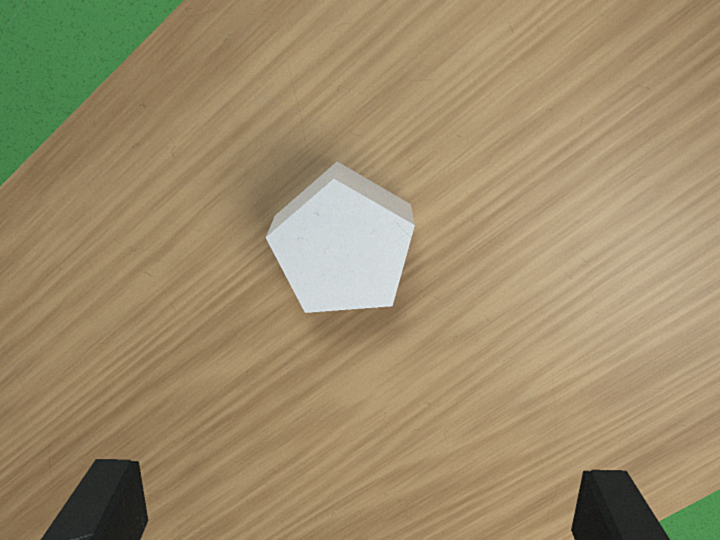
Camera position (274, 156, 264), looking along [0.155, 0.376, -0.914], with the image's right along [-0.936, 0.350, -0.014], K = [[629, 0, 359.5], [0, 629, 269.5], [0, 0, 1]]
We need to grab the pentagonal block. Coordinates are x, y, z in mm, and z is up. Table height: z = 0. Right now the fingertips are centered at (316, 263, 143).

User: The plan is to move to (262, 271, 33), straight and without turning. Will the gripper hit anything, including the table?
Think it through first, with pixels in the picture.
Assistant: Path of the gripper's tip: (359, 495) to (497, 273)
Height above the table: 143 mm to 33 mm
Nothing is in the way.
Answer: No.
